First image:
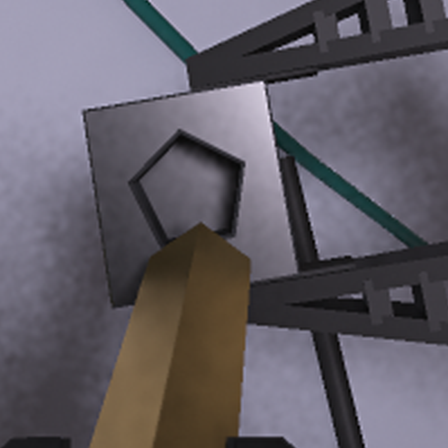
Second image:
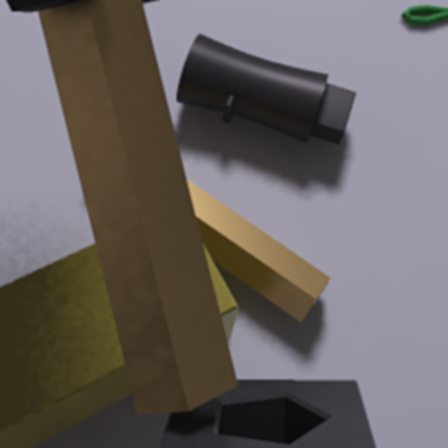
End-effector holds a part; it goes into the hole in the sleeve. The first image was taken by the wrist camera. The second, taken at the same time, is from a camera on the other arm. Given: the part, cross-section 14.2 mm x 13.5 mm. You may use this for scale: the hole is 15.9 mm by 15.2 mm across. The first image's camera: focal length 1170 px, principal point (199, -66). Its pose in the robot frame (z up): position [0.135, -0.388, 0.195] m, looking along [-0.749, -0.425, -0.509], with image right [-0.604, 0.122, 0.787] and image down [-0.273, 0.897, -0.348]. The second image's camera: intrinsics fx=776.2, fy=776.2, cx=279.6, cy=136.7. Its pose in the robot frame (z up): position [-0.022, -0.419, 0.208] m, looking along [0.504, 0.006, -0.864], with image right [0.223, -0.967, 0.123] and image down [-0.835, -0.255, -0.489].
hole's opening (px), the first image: (189, 191)
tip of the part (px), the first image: (200, 274)
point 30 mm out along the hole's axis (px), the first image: (183, 198)
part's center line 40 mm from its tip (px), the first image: (174, 413)
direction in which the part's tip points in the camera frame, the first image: [0.07, -0.08, 0.99]
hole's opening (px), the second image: (268, 416)
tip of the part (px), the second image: (188, 395)
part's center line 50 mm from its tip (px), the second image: (102, 51)
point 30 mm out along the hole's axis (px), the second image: (269, 204)
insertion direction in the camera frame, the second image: [-0.01, 1.00, 0.08]
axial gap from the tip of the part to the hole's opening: 3 mm
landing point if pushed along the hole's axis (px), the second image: (188, 415)
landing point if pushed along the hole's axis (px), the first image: (200, 272)

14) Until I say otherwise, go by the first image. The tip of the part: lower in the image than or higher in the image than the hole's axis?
lower

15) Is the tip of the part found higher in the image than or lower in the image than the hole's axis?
lower

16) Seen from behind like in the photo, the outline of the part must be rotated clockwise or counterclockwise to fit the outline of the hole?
counterclockwise

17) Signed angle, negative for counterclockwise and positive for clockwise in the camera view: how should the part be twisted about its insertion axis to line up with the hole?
-10°

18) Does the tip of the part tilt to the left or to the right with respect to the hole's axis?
right

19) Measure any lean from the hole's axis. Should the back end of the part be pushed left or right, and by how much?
Right, 3°

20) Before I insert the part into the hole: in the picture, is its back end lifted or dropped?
Dropped

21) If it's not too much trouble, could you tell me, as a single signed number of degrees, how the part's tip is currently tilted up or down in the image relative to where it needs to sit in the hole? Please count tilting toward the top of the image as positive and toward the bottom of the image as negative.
+15°
